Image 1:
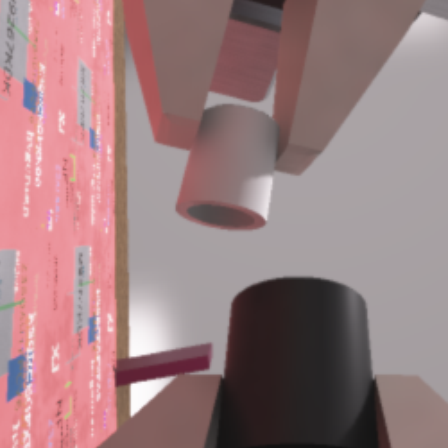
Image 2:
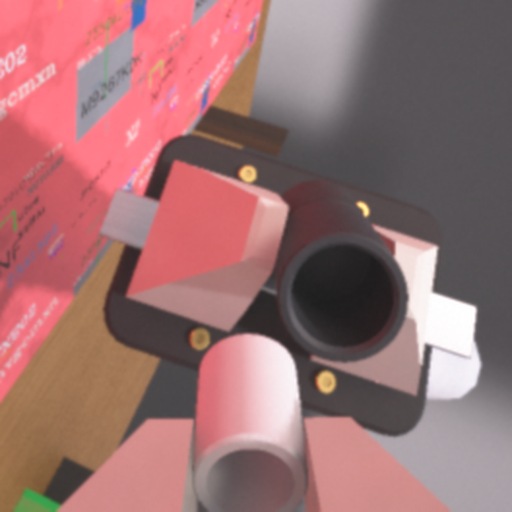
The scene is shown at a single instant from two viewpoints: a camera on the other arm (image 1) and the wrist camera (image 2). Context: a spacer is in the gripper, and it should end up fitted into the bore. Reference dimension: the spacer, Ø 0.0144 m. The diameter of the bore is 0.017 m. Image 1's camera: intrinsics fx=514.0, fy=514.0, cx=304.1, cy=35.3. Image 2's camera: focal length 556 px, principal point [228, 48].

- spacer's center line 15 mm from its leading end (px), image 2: [250, 472]
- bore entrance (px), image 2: [342, 298]
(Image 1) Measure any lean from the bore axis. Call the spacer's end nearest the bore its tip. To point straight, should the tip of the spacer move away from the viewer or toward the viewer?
toward
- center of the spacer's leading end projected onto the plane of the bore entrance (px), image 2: [248, 345]
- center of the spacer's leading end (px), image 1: [220, 216]
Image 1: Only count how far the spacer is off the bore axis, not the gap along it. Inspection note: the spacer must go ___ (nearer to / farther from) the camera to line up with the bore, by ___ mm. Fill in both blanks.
Farther from, 11.4 mm
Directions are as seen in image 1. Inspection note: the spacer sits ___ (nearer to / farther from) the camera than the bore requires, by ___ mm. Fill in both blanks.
Nearer to, 11.4 mm
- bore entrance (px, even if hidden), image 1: [298, 306]
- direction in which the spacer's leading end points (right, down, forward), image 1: [-0.11, 0.80, -0.59]
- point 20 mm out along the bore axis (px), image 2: [368, 367]
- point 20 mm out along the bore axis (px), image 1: [299, 196]
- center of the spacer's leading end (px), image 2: [247, 374]
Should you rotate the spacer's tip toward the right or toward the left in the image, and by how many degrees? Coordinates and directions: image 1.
Toward the right, 5.0°
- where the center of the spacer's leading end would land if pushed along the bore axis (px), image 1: [213, 269]
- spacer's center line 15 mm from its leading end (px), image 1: [238, 130]
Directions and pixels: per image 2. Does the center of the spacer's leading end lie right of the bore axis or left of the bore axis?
left
